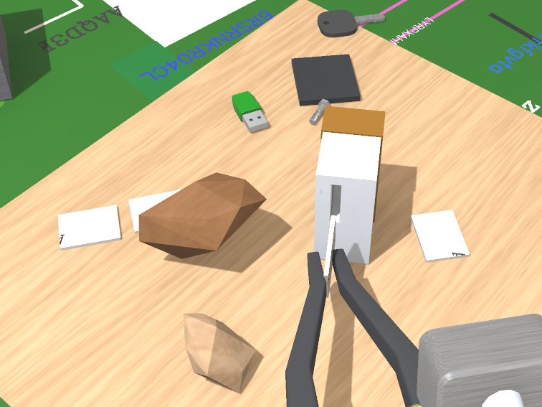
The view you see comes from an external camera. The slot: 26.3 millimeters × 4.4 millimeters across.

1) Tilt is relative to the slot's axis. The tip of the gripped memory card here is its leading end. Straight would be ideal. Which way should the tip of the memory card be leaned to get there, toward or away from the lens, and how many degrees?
Away from the lens, 11°
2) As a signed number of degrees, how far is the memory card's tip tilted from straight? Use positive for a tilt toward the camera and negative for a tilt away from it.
+11°
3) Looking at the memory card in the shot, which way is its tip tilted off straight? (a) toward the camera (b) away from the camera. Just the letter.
a
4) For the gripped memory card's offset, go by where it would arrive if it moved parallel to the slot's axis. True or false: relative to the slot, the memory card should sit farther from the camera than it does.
False
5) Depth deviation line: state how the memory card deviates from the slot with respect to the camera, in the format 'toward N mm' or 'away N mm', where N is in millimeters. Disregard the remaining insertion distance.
away 4.5 mm
